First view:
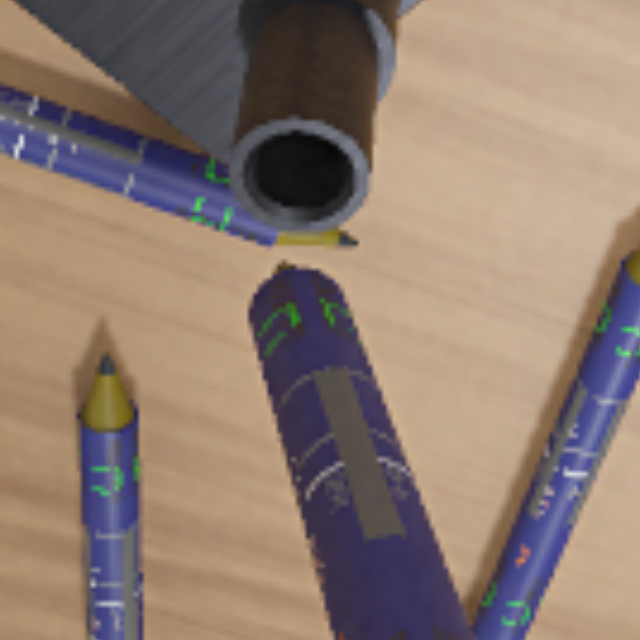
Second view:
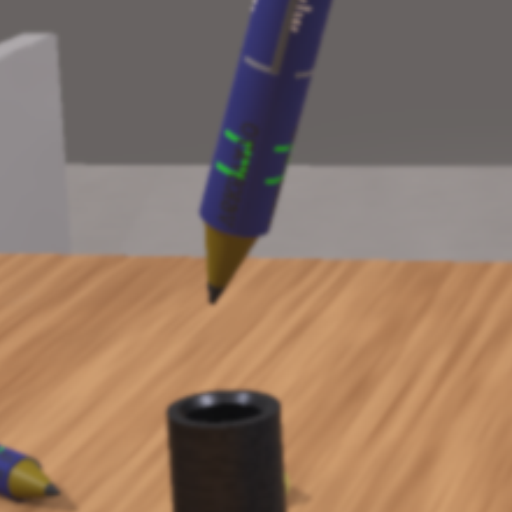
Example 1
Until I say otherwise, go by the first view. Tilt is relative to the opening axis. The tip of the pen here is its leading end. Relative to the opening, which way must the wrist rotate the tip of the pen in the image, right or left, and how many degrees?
Right, 10 degrees
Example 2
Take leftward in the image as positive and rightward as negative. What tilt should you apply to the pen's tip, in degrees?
-10°
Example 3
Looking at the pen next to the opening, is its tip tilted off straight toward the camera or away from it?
Its tip is tilted off away from the camera.
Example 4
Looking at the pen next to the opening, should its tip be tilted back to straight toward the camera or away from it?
Its tip should be tilted back toward the camera.
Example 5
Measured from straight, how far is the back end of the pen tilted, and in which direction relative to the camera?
18°, toward the camera
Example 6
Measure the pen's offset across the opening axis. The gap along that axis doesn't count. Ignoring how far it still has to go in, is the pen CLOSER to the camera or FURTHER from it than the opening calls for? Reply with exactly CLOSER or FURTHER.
FURTHER
